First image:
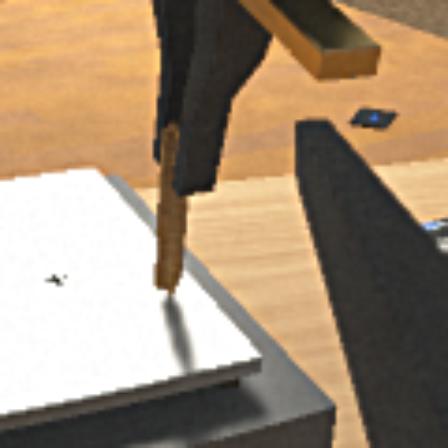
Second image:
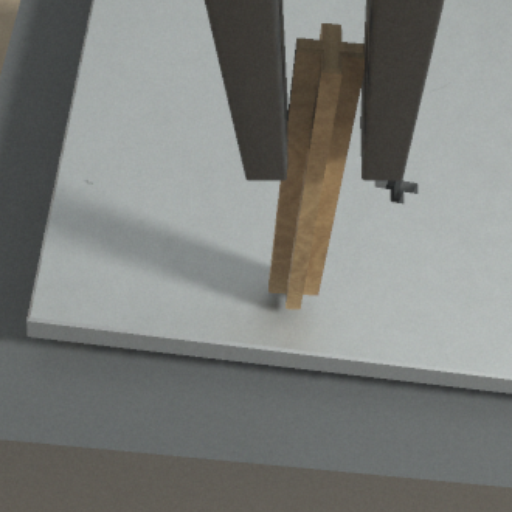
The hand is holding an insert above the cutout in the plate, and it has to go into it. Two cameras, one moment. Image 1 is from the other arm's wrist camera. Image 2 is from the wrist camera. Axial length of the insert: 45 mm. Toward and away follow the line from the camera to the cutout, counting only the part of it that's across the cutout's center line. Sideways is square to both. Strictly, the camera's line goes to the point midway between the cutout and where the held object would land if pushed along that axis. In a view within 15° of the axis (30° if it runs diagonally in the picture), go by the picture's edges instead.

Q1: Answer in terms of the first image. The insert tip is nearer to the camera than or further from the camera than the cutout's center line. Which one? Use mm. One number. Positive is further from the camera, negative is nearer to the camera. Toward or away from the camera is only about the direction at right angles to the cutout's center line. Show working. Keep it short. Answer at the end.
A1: The first image: tip at (166, 287), cutout at (56, 279)
The second image: tip at (293, 289), cutout at (396, 185)
Let g be the gap along the axis, d the offset away from the first image's camera, and s the offset to the right in the first image
s ≈ 28.3 mm
In the first image it looks -3.4 mm out along the axis: 0.88 g + 0.48 d - 0.03 s = -3.4
In the second image it looks -6.6 mm across the axis (right is positive): 1.0 d + 0.06 s = -6.6
Solving: g = 1.6 mm, d = -8.3 mm
Final answer: -8.3
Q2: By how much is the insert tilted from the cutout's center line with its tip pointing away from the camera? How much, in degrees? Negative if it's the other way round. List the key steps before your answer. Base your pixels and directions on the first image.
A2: If it were straight, the insert would be seen about 61° from end-on
It's seen about 54° from end-on
Its top leans 61 - 54 = 7° nearer to the camera, so its tip points further from the camera
Final answer: 7
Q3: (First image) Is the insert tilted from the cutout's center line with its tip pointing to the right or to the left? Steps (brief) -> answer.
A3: Tip at (166, 287)
30 mm back along its center line: (174, 183)
If it were straight, that would be at (167, 177)
The difference has a component of 5.9 px to the right
At about 4.2 px/mm, that's 5.9 / 4.2 = 1.4 mm
Its top leans asin(1.4 / 30) = 3° that way, so its tip points to the left
Final answer: Left
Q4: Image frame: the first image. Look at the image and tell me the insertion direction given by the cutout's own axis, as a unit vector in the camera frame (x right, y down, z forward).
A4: [0.00, 0.95, 0.32]
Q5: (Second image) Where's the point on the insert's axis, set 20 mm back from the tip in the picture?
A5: (307, 201)
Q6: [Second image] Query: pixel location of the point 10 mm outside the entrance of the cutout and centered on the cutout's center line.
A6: (416, 143)
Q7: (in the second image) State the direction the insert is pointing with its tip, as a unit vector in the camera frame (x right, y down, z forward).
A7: [-0.12, 0.52, 0.85]
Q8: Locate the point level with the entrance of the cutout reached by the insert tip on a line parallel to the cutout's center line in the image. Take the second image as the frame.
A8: (290, 295)
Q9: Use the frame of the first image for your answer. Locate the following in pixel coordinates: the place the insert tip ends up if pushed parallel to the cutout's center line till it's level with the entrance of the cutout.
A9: (166, 293)
